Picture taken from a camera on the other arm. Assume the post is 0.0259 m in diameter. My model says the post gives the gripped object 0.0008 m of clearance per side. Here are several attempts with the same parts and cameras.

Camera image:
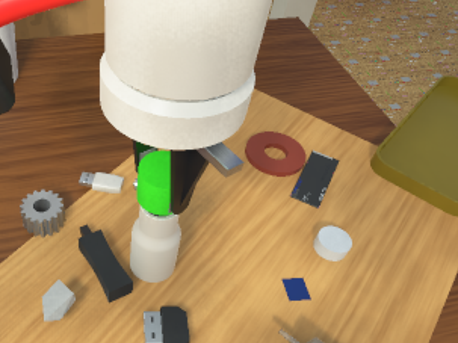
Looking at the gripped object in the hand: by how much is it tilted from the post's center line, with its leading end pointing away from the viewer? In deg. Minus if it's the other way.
0
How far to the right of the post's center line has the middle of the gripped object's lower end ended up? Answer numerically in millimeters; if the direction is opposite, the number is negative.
0
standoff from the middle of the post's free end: 8 mm

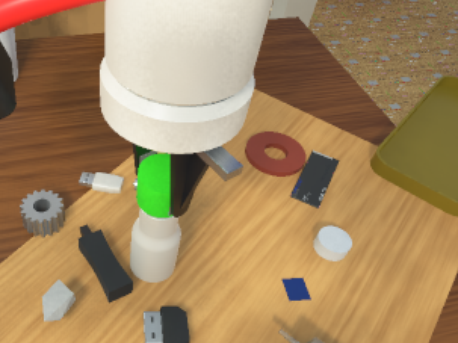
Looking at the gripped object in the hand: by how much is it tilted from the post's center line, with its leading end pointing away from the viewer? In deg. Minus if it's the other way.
+3
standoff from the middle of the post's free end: 5 mm

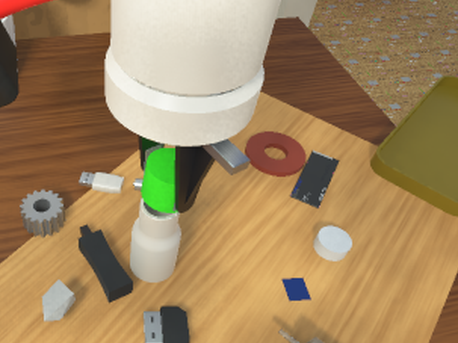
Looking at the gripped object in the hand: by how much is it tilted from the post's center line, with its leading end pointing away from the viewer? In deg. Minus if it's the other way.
-3
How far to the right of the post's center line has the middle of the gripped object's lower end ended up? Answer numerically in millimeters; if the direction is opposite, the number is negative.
+3
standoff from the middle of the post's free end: 12 mm

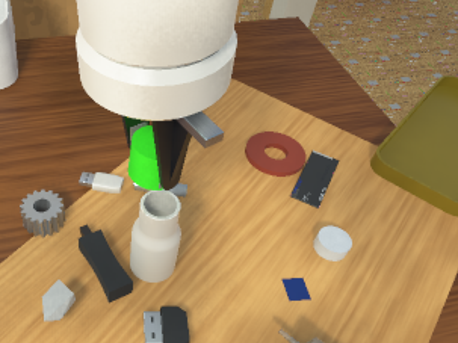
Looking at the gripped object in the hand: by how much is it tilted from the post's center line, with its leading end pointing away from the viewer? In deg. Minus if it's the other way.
-2
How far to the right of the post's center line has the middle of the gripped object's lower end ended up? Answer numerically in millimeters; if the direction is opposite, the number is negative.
-7
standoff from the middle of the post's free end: 21 mm

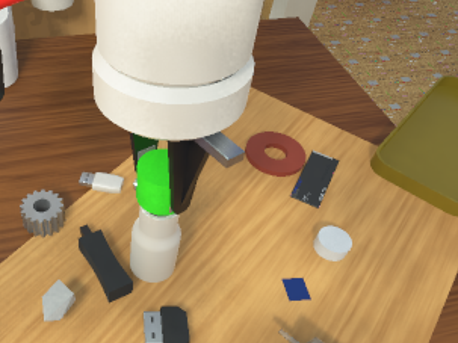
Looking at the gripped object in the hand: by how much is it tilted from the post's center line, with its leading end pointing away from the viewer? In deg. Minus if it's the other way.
-2
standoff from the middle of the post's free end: 16 mm
